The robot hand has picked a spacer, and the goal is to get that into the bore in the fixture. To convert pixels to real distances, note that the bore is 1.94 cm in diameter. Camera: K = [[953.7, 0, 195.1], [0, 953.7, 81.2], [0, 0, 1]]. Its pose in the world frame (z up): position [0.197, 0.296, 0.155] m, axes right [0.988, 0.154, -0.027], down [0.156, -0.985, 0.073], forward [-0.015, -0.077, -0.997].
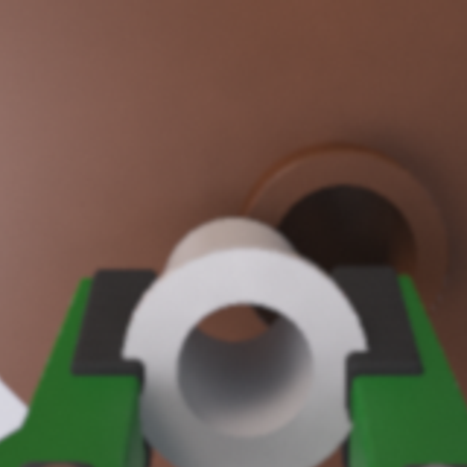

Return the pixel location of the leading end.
[233, 288]

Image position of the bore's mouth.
[343, 256]

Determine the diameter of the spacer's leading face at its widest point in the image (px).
141

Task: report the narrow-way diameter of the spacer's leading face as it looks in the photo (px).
137

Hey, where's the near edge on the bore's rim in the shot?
[325, 186]

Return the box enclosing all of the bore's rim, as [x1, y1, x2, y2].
[270, 184, 417, 328]

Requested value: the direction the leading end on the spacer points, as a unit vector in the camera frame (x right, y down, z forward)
[0.00, -0.08, 1.00]

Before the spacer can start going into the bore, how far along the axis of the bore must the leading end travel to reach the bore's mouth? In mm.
2 mm

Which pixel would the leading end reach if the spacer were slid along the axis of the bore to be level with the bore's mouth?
[233, 283]

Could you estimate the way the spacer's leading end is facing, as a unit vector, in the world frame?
[-0.03, 0.00, -1.00]

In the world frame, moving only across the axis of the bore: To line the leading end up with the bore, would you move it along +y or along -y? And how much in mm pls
6 mm +y

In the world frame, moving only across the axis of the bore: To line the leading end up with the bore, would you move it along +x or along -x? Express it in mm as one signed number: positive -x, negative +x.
-14

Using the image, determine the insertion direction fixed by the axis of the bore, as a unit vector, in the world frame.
[0.00, 0.00, -1.00]

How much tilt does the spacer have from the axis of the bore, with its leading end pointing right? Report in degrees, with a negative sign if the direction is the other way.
-1

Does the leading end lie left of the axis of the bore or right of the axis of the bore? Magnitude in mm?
15 mm left

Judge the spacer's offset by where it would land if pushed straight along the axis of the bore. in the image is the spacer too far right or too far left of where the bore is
too far left
